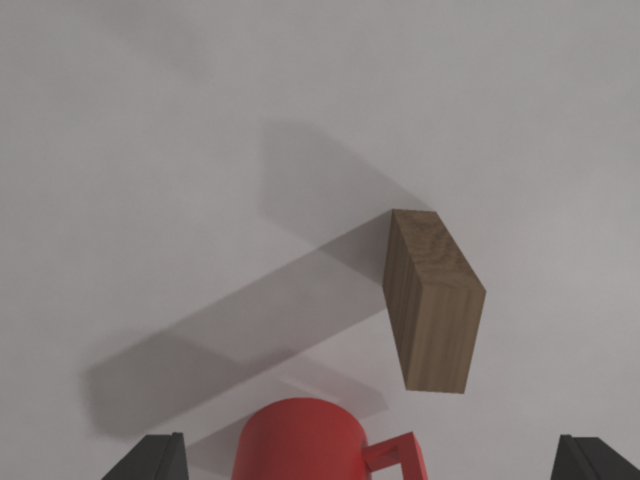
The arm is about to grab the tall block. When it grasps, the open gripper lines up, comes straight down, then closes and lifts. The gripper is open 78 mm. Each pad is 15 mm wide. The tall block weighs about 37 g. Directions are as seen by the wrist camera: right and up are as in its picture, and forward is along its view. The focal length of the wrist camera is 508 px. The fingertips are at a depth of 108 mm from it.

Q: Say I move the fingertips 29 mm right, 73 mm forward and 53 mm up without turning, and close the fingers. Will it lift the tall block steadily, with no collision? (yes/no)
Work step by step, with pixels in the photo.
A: Open fingertips: (321, 222) and (540, 222)
Their height above the table: 48 mm
Way in: clear.
Between the pads: nothing. They close 4 mm to the side of it.
Answer: no

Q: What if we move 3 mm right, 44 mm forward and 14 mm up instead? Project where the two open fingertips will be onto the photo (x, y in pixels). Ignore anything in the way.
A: (235, 346) and (495, 347)

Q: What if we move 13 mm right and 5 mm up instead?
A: (250, 432) and (616, 434)

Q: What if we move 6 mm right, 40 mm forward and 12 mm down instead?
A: (242, 439) and (510, 440)

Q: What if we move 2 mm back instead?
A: (184, 462) and (558, 464)

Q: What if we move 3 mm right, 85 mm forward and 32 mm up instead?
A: (252, 277) and (457, 278)

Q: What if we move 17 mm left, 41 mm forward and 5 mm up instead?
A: (164, 381) and (430, 382)
